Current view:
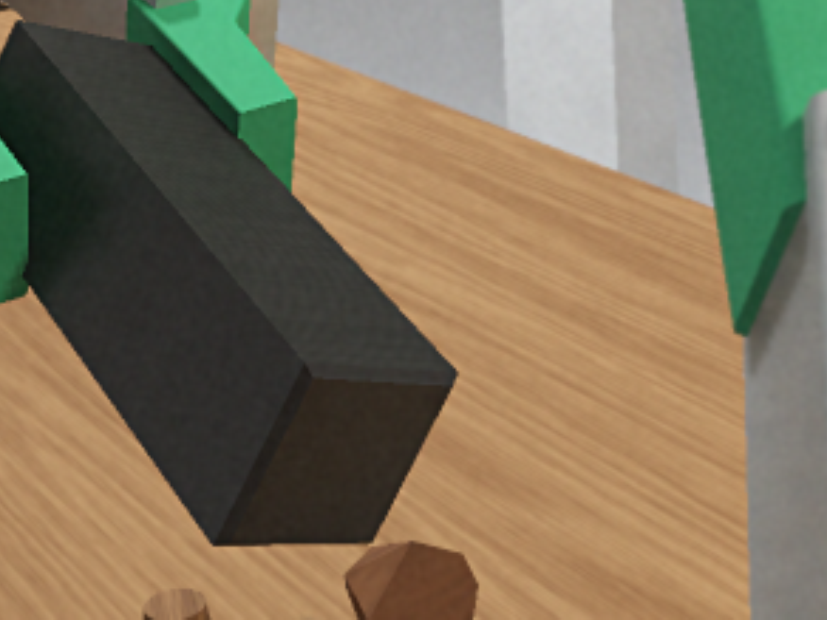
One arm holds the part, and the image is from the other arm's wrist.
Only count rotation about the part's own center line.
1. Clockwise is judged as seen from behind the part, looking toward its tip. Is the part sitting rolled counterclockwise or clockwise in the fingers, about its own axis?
counterclockwise
